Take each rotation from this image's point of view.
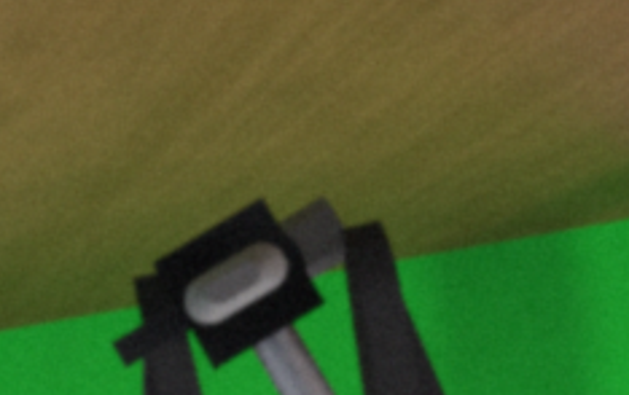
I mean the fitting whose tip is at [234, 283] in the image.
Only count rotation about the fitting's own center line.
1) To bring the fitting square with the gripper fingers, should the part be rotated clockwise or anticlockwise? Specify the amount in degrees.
17° clockwise
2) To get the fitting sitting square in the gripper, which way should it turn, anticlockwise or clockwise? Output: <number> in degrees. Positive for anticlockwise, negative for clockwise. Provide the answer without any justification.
-17
